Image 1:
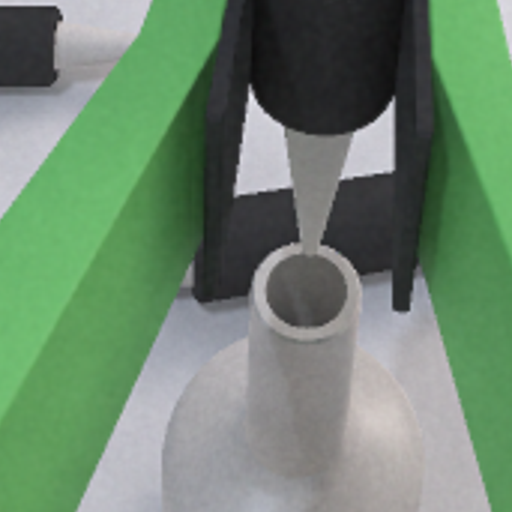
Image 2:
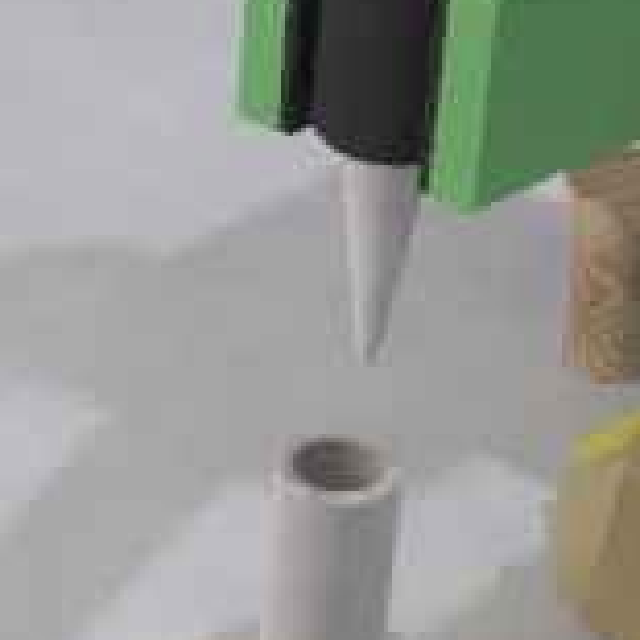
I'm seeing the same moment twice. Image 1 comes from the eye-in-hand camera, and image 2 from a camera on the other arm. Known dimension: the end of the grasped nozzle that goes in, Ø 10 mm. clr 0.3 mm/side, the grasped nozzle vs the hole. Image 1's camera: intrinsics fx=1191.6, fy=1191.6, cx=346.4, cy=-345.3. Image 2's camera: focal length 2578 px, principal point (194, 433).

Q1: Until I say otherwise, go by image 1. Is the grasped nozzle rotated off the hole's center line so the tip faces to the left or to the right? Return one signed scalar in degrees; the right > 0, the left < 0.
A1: 0
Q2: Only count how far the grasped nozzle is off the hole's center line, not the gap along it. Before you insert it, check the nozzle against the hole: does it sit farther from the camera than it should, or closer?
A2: Closer
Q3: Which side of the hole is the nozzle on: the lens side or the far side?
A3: the lens side
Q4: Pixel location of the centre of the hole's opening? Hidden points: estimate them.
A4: (306, 289)
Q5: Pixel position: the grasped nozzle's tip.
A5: (309, 248)
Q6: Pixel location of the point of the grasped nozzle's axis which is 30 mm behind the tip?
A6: (324, 62)
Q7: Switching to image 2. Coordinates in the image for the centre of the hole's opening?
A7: (339, 465)
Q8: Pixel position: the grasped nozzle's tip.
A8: (367, 359)
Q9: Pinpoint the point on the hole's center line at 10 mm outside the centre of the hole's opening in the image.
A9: (347, 387)
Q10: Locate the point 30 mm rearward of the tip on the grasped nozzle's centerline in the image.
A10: (392, 106)
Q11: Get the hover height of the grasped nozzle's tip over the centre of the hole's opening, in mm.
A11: 12.0 mm
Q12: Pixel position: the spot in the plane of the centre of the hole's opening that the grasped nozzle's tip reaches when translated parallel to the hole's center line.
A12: (357, 453)
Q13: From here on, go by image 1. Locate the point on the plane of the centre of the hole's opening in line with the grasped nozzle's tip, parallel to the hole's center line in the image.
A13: (305, 313)
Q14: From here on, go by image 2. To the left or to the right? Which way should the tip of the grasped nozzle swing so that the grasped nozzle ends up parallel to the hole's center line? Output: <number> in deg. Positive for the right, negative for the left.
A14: 0
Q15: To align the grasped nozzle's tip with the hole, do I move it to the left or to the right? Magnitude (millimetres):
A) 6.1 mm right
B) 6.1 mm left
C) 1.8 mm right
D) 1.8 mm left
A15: D
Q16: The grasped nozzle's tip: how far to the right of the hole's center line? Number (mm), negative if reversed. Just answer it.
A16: 1.8
